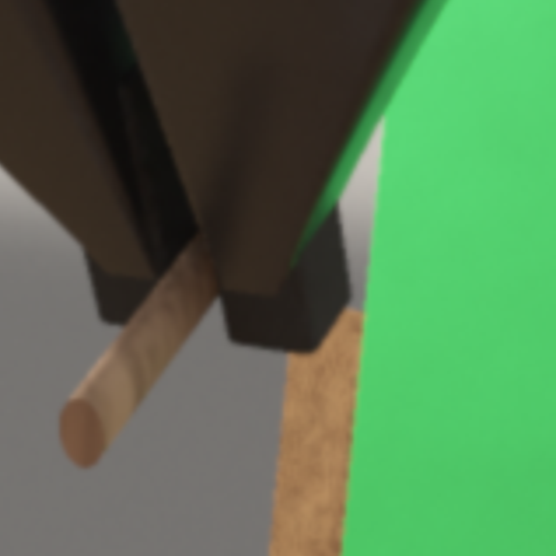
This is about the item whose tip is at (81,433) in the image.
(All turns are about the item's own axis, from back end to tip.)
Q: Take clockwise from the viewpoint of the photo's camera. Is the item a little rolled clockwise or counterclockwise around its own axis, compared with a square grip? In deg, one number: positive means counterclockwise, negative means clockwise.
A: -16

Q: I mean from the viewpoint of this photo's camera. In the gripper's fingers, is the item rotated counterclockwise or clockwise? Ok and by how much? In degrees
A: clockwise, 16°

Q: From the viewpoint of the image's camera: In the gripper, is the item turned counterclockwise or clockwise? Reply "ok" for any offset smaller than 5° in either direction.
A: clockwise

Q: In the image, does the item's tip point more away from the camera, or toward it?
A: toward

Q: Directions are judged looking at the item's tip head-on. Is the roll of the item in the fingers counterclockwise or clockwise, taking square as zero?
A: clockwise
